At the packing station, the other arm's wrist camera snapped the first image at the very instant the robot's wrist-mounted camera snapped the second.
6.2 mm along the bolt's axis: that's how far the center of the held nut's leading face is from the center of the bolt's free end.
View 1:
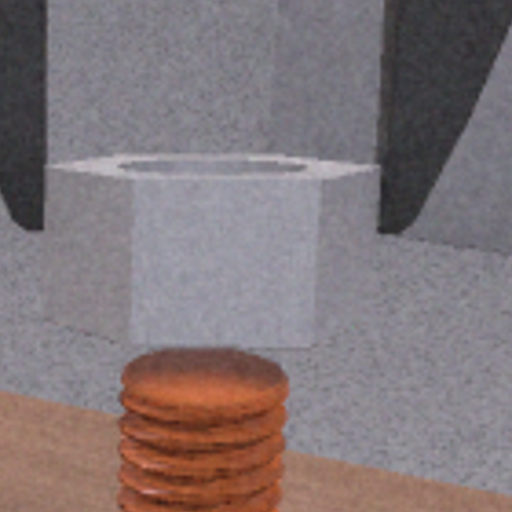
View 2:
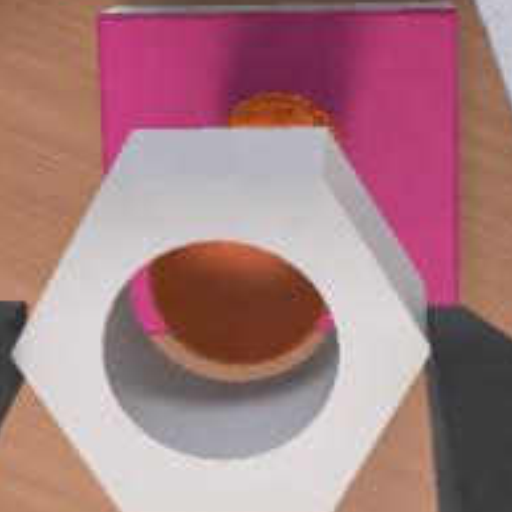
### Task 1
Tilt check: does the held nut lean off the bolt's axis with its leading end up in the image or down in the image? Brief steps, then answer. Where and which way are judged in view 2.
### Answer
Leading end at (236,284)
10 mm back along its center line: (227,322)
If it were straight, that would be at (227,311)
The difference has a component of 11.6 px down in the image
At about 10.5 px/mm, that's 11.6 / 10.5 = 1.1 mm
Its tail end leans asin(1.1 / 10) = 6° that way, so its leading end points up in the image
So: up

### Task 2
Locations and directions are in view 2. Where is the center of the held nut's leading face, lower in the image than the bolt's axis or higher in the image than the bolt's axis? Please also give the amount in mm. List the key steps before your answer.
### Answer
Leading end at (236,284), bolt at (240,277)
Gap along the axis ≈ 6.2 mm
Pushed straight on, it lands at (240,268)
Its miss has a component of 8.3 px up in the image
Scale that way ≈ 9.46 px/mm
Offset = 8.3 / 9.46 = 0.9 mm
So: higher, 0.9 mm
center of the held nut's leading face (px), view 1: (206,321)
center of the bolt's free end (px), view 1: (204,371)
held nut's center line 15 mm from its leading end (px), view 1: (211,185)
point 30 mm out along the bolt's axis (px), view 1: (214,103)
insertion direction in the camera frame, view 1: [0.01, 0.91, 0.40]
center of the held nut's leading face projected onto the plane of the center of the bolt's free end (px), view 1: (204,373)
